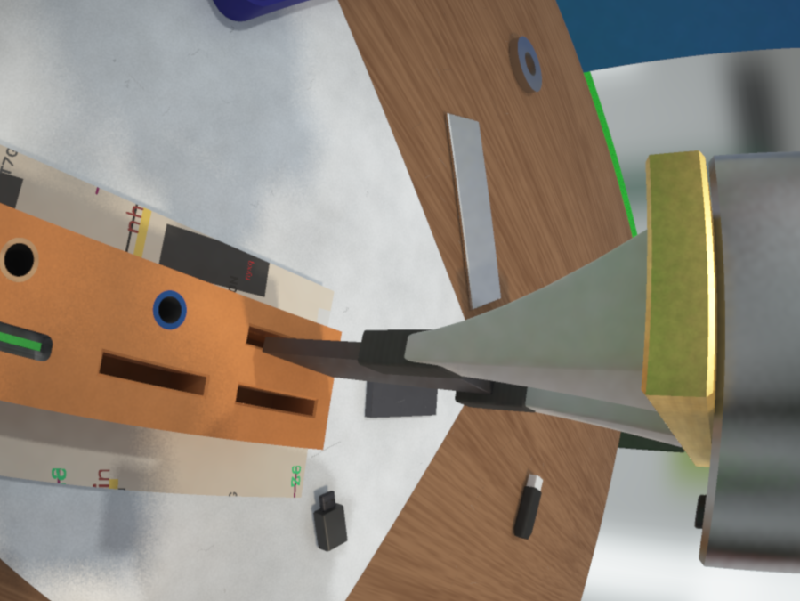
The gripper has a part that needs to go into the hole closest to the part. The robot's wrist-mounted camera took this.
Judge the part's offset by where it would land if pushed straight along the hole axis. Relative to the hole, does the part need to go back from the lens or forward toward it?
Forward toward the lens, 1 mm.
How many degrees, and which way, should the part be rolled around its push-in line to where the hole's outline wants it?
4° counterclockwise.
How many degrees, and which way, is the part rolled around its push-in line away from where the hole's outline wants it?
4° clockwise.
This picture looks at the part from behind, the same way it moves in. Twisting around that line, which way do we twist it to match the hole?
Counterclockwise.
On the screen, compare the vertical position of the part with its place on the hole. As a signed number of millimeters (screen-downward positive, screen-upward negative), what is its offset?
+3 mm
